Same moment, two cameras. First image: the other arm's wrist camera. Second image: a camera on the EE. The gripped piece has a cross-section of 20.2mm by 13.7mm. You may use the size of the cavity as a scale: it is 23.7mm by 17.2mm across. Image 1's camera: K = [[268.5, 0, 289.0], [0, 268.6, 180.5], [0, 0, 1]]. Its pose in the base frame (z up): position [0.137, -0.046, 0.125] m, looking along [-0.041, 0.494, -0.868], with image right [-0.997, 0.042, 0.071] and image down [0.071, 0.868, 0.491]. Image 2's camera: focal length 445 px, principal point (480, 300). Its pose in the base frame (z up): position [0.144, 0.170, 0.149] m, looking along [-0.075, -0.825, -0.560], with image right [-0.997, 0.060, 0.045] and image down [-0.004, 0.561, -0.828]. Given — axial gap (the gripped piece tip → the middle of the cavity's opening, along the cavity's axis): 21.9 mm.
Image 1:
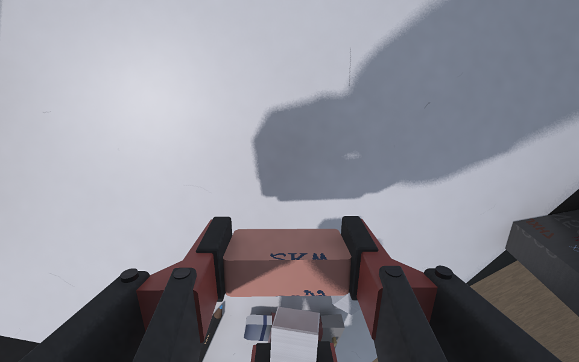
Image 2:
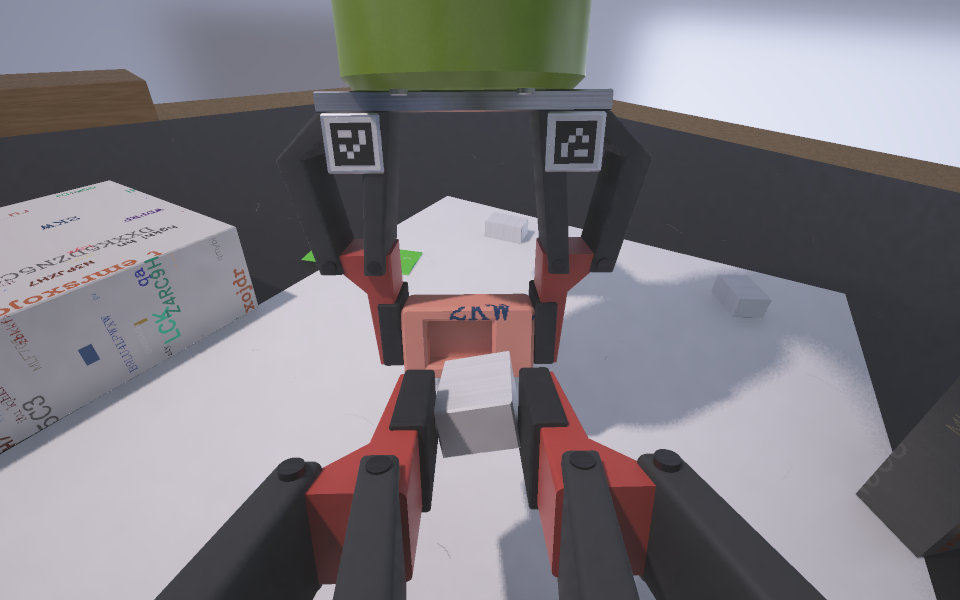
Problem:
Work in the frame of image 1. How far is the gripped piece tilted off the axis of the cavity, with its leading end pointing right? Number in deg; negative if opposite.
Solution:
+2.6
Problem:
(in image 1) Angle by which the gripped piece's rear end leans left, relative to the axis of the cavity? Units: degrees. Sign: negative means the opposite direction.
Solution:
+2.6
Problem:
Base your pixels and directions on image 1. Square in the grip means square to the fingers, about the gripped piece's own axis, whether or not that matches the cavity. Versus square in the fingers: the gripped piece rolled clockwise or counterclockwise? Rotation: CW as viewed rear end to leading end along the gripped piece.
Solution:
counterclockwise
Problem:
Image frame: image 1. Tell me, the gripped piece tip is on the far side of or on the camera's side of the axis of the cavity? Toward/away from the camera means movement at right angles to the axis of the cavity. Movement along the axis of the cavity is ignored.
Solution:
far side
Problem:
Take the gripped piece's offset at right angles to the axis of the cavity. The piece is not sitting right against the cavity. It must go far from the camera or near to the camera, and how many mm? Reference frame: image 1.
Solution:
Near to the camera, by 1.0 mm.
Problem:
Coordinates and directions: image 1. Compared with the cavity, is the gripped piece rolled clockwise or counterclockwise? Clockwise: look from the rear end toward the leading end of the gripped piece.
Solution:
counterclockwise
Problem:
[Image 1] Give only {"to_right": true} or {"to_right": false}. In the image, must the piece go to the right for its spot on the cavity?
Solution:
{"to_right": false}
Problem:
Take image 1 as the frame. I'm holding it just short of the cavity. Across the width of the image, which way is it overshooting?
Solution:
To the right.
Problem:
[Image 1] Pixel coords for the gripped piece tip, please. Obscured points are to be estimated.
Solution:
(296, 318)
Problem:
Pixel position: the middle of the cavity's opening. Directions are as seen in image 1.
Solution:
(280, 276)
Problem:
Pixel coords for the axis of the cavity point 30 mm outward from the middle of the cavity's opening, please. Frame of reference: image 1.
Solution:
(280, 335)
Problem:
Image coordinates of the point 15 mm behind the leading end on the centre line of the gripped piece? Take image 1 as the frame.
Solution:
(295, 346)
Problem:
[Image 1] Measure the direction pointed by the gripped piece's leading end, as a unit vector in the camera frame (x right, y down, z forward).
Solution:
[0.05, -0.97, -0.22]
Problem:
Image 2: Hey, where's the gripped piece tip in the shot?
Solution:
(481, 374)
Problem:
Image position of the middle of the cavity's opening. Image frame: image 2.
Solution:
(459, 344)
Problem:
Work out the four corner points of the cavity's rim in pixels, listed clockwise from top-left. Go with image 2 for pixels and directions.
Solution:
(425, 322), (492, 321), (492, 365), (428, 366)
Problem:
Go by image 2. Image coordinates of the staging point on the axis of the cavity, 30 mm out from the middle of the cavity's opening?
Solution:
(456, 385)
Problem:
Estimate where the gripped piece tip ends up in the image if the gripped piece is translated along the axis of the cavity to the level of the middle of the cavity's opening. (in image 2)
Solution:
(480, 346)
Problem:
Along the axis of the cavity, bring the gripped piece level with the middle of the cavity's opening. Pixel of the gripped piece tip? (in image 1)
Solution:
(297, 275)
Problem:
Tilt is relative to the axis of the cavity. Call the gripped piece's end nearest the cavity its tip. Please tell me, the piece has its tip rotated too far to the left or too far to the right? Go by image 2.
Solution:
Too far to the right.
